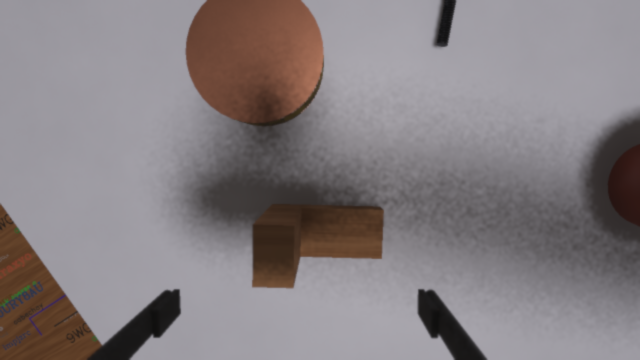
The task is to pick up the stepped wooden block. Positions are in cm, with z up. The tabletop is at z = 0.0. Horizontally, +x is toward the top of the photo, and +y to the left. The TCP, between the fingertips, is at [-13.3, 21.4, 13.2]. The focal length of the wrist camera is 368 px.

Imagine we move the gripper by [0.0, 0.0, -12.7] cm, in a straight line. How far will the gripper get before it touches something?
About 11.7 cm

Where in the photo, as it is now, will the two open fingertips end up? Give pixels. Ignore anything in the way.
[249, 228] and [372, 228]
